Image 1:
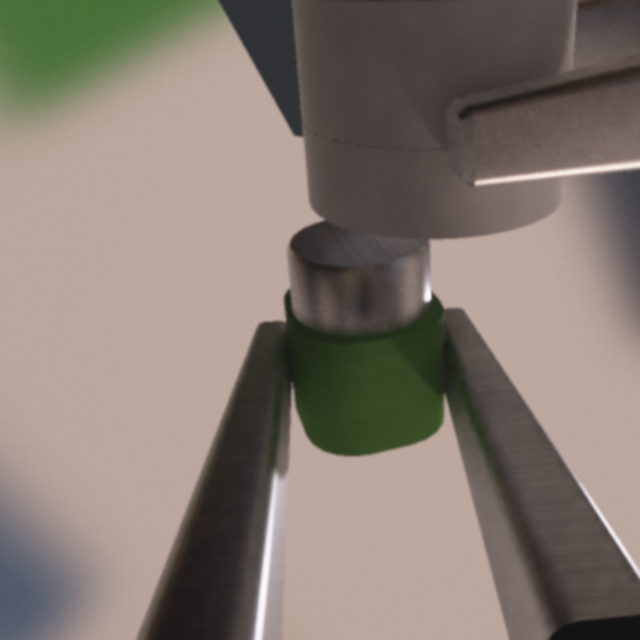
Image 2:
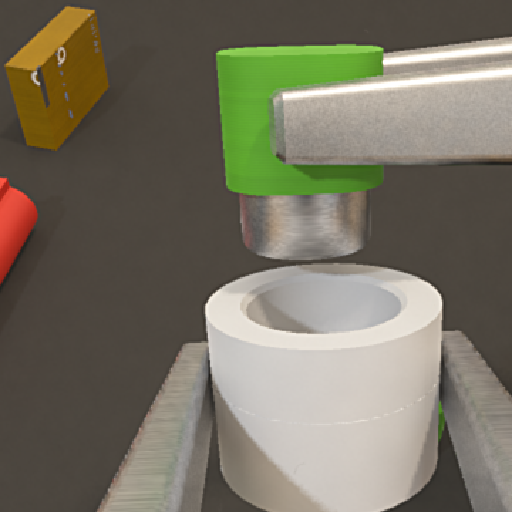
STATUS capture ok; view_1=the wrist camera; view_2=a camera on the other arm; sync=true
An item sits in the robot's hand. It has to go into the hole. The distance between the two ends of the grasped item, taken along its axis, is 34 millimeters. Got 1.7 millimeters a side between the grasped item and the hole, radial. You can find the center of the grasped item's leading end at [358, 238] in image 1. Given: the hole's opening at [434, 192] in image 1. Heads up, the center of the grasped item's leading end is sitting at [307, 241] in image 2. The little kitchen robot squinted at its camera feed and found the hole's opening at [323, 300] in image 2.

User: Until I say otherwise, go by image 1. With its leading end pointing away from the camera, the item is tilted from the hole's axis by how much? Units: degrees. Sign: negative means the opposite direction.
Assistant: 0
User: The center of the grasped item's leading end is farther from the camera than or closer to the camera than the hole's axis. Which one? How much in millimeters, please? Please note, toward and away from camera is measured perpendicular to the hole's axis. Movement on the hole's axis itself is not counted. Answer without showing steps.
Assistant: 1.7 mm closer
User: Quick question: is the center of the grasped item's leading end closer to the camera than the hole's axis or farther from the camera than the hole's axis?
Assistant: closer
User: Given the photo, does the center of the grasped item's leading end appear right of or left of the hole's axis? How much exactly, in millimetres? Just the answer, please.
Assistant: 13.0 mm left
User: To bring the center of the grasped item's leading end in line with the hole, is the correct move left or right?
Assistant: right
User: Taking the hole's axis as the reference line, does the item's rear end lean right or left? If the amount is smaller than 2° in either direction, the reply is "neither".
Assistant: neither
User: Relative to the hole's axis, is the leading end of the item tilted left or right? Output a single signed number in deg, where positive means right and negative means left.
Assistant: 0
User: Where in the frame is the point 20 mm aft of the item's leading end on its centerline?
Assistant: [364, 342]
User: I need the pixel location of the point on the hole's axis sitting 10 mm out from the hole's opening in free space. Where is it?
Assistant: [435, 248]
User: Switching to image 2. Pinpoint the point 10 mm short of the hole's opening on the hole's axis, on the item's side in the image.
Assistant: [322, 246]
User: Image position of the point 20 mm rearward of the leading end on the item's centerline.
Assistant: [302, 132]
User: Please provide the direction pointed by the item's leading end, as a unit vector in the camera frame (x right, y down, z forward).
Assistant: [0.02, 0.91, 0.40]
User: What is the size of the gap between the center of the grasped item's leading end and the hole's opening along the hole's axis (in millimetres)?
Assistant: 7.1
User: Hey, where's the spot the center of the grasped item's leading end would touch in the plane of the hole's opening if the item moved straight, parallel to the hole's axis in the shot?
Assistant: [308, 277]
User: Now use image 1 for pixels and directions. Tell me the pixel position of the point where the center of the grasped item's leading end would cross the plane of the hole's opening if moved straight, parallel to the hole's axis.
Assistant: [355, 198]
